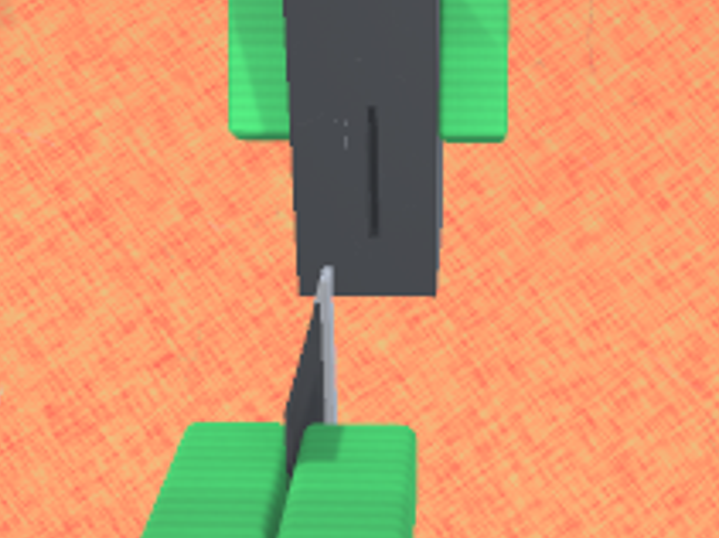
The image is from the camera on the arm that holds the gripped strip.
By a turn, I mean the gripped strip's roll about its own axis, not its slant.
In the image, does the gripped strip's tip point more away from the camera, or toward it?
away
